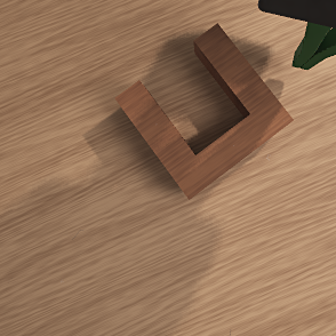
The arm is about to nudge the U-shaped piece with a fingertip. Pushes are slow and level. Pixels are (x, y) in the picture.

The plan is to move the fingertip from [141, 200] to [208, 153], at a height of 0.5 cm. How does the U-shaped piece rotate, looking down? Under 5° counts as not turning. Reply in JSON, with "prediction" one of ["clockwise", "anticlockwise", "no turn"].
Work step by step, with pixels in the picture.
In the picture, it goes mostly right.
The center of mass is at [209, 119].
The push's line passes below the center of mass.
Pushing right, below the center of mass, turns it counterclockwise.
Answer: {"prediction": "anticlockwise"}
